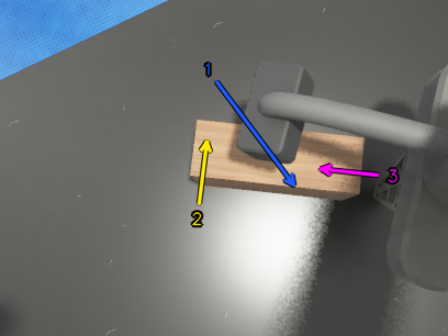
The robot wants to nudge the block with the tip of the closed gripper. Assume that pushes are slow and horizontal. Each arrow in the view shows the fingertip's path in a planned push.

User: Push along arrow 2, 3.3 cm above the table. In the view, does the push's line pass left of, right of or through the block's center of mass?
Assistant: Left of it

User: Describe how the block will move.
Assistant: It slides, and turns clockwise by about 25° (seen from above).
